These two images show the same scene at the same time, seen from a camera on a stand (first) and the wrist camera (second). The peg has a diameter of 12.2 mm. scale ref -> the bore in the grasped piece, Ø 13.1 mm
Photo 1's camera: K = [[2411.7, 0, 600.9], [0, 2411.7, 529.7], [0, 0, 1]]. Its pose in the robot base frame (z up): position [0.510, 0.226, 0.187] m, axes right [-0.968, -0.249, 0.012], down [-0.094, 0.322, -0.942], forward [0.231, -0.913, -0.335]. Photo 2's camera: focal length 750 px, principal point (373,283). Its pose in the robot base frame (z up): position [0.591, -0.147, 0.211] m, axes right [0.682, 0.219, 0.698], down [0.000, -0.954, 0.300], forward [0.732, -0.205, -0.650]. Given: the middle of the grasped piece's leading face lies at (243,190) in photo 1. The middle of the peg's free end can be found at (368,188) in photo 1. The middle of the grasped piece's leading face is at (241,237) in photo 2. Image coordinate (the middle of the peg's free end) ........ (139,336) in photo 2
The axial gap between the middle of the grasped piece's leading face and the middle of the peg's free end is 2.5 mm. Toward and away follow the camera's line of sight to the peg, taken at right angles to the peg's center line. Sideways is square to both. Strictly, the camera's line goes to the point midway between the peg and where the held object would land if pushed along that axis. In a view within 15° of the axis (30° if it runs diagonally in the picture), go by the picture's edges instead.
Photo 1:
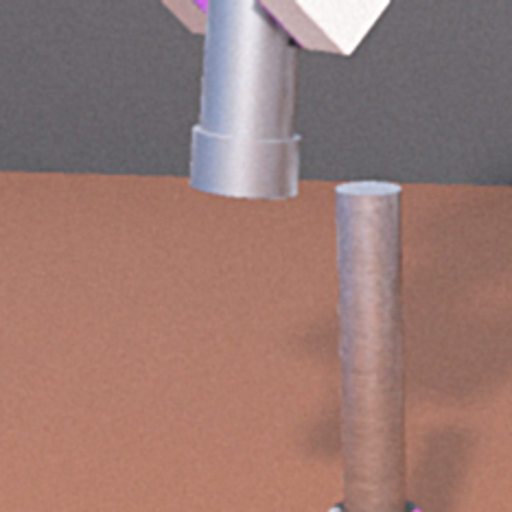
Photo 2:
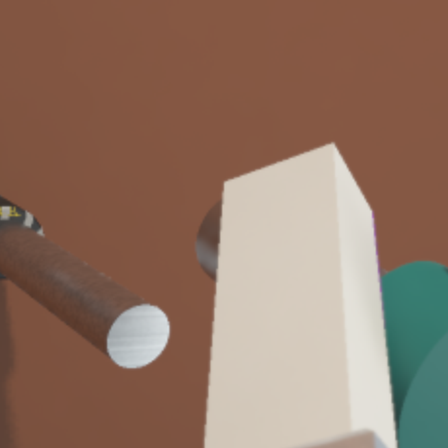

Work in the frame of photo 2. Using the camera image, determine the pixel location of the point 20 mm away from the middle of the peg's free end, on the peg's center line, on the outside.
(199,379)
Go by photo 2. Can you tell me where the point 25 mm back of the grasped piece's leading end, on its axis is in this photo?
(317,288)
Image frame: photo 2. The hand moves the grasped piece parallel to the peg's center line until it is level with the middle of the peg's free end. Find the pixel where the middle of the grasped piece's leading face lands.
(233,234)
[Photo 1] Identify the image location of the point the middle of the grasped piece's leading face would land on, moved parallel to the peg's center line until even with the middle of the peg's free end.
(243,204)
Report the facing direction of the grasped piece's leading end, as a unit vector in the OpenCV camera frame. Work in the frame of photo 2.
[-0.62, -0.38, 0.68]
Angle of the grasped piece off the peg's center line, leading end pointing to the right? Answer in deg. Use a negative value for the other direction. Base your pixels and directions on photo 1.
-6
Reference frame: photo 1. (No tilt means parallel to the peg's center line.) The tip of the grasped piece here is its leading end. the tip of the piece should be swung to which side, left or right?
right
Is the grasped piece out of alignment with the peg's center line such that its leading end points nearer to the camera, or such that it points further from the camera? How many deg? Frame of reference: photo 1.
nearer, 3°
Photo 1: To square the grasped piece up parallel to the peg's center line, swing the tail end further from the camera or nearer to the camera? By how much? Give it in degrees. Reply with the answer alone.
nearer, 3°
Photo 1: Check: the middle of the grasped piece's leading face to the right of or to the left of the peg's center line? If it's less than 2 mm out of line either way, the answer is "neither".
left
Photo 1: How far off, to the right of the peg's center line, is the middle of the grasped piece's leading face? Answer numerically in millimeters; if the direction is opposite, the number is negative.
-22.7
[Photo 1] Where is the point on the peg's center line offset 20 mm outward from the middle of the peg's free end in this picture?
(366,80)
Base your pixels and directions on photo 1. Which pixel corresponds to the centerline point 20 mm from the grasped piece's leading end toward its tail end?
(250,78)
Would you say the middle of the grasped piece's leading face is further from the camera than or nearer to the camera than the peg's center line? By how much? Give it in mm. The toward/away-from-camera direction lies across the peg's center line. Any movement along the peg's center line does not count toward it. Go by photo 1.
nearer, 12.6 mm
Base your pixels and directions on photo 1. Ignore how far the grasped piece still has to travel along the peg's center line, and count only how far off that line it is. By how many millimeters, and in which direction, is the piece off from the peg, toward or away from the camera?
12.6 mm toward the camera
